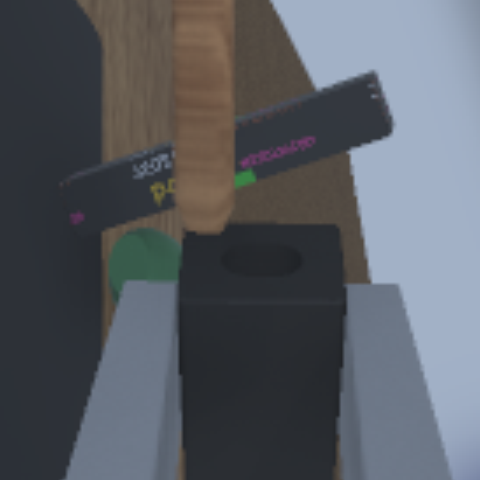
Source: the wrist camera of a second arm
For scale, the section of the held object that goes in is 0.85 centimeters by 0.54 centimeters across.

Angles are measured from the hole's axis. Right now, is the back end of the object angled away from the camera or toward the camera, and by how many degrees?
Away from the camera, 18 degrees
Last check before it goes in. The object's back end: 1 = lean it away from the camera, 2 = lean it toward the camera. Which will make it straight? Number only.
2
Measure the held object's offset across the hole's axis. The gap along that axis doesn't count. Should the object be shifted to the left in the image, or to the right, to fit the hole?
It should be shifted to the right.
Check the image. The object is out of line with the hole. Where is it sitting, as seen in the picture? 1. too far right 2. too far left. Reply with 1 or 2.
2
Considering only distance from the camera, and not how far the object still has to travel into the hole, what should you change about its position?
Move it closer to the camera
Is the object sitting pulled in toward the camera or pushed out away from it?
Pushed out away from the camera, 6 mm.
